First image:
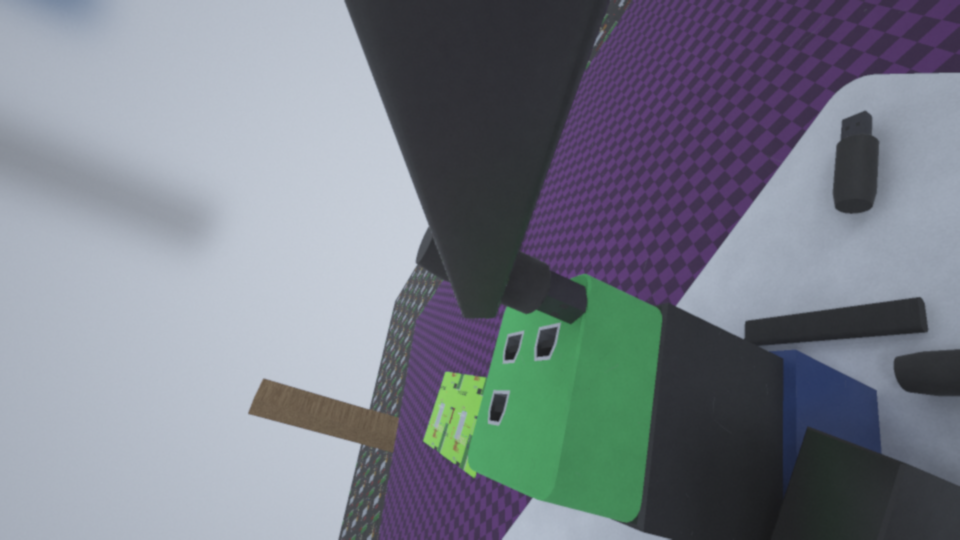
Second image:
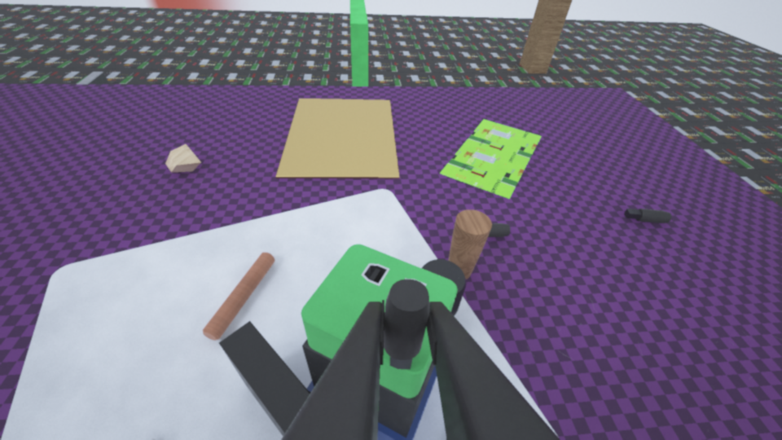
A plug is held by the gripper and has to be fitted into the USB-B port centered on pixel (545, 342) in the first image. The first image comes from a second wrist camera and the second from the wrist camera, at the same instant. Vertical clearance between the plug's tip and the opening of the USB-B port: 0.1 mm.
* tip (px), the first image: (577, 307)
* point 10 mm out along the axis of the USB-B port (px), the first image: (513, 329)
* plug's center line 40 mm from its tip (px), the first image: (428, 241)
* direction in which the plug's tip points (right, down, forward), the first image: [0.87, 0.38, 0.31]
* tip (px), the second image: (399, 358)
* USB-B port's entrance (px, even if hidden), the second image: (393, 324)
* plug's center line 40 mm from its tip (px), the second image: (409, 295)
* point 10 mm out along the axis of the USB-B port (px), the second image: (394, 310)
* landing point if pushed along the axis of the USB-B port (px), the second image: (399, 358)
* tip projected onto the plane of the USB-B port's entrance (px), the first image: (577, 307)
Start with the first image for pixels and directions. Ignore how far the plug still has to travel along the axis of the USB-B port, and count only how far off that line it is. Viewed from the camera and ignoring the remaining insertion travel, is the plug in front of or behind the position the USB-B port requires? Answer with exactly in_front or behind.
in_front
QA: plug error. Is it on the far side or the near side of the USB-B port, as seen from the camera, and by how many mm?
Near side, 7.9 mm
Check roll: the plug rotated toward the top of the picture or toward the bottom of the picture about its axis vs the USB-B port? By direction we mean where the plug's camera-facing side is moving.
up
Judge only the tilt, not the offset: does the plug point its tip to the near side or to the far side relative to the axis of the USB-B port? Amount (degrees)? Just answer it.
0°
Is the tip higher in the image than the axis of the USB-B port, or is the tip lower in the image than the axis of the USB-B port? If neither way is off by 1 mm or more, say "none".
higher
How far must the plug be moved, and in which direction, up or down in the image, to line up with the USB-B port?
11.3 mm down
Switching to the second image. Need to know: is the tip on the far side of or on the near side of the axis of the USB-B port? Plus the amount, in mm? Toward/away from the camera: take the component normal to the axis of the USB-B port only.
near side, 13.2 mm
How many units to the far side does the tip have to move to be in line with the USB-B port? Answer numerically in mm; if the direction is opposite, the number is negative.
+13.2
